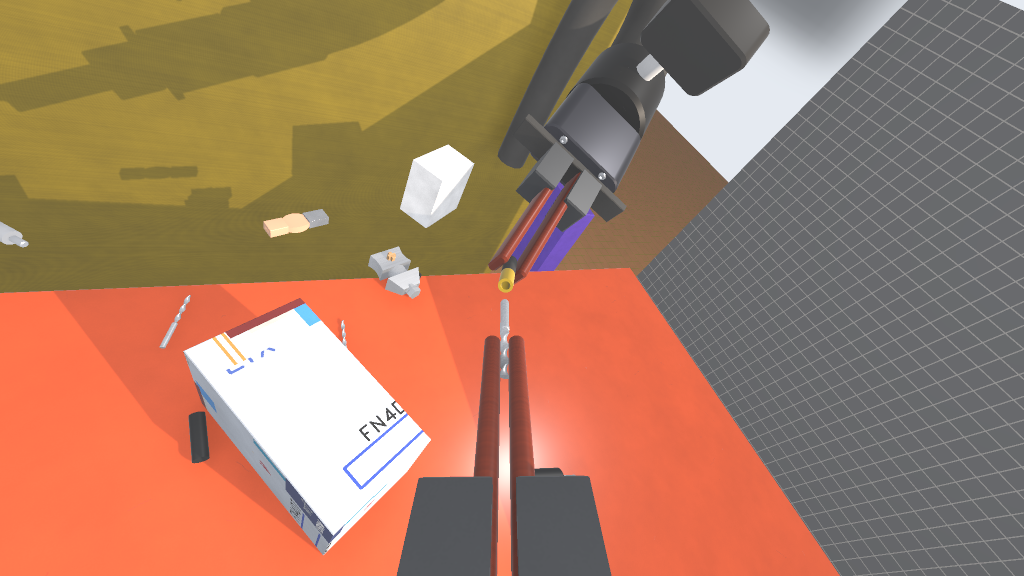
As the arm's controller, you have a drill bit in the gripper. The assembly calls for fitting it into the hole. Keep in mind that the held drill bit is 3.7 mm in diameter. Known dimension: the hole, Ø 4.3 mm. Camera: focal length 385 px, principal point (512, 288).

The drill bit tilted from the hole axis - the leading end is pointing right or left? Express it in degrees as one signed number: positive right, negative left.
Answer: -5
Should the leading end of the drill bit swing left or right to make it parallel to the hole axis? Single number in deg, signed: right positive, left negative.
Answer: +5
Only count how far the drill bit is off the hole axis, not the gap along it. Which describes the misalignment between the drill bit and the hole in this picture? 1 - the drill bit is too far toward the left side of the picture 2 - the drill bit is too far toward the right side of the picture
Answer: 2
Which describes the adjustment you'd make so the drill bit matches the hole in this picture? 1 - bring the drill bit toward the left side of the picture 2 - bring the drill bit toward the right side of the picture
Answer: 1
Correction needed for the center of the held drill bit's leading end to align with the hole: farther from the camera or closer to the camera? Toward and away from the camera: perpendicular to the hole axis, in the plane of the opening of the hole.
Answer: closer
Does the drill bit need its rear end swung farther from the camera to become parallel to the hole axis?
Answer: no
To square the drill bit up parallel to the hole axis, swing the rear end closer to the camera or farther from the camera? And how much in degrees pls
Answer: 2° closer
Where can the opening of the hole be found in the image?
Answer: (505, 285)
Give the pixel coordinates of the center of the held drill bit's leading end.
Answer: (504, 302)
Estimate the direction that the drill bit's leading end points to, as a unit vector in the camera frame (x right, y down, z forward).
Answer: [-0.02, -0.44, 0.90]
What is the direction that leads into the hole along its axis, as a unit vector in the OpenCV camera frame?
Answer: [0.07, -0.40, 0.91]
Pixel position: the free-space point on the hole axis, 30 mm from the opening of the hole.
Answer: (499, 314)
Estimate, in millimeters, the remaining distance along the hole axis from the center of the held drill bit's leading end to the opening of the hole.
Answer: 8.7 mm
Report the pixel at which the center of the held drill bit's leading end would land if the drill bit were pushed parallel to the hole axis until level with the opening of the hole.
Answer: (506, 294)
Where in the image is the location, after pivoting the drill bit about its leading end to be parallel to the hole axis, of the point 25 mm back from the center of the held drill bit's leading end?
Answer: (499, 329)
